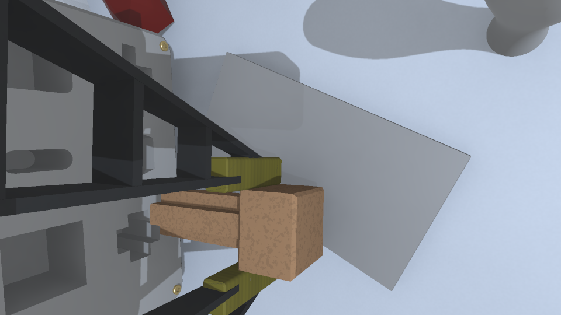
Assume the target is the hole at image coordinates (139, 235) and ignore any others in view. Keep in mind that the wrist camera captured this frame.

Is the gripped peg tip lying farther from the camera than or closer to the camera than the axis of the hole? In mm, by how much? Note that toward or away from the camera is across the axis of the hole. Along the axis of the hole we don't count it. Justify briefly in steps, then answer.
Tip at (166, 210), hole at (139, 235)
Gap along the axis ≈ 9.1 mm
Pushed straight in, it lands at (150, 208)
Its miss has a component of 4.2 px farther from the camera
Scale that way ≈ 2.08 px/mm
Offset = 4.2 / 2.08 = 2.0 mm
Answer: farther, 2.0 mm
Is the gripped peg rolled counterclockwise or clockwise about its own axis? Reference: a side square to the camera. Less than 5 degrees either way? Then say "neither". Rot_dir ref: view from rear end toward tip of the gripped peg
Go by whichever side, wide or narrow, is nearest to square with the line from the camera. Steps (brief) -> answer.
Across its tip, its midline runs from (165, 229) to (166, 191)
Square to the camera, that would run from (162, 229) to (169, 191)
So it's rolled about 14° counterclockwise
Answer: counterclockwise
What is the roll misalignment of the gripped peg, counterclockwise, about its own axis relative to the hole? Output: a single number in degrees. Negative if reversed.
-4
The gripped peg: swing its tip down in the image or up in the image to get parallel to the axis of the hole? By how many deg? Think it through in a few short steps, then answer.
Tip at (166, 210)
50 mm back along its center line: (277, 225)
If it were straight, that would be at (273, 223)
The difference has a component of 0.9 px down in the image
At about 3.16 px/mm, that's 0.9 / 3.16 = 0.3 mm
Its rear end leans asin(0.3 / 50) = 0° that way
Answer: 0 degrees
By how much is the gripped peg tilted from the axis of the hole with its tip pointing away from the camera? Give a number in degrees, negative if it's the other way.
-3
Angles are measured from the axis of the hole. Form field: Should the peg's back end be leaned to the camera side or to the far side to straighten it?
The back end should be leaned 3° to the camera side.
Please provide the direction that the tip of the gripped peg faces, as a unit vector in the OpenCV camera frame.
[-0.89, -0.02, 0.45]
